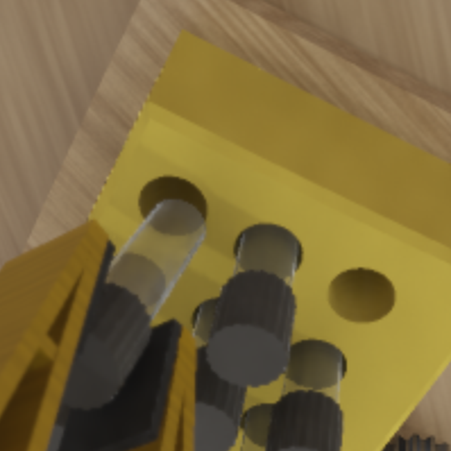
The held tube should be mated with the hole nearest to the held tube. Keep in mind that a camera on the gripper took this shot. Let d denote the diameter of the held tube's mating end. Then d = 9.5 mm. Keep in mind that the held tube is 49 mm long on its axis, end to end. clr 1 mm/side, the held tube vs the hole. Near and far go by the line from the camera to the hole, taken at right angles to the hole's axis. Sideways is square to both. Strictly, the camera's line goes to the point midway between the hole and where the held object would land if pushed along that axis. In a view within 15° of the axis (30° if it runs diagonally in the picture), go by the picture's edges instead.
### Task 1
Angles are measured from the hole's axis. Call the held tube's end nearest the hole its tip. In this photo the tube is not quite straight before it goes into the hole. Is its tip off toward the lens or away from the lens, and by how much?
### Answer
Away from the lens, 8°
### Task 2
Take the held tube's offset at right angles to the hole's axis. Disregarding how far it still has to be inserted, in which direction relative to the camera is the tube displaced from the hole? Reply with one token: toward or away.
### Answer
away
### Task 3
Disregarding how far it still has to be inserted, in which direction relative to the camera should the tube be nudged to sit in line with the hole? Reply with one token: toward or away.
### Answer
toward
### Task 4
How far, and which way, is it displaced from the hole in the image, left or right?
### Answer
1.9 mm right
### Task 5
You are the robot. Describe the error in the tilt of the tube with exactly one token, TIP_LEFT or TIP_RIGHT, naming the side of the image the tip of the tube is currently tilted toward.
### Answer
TIP_RIGHT
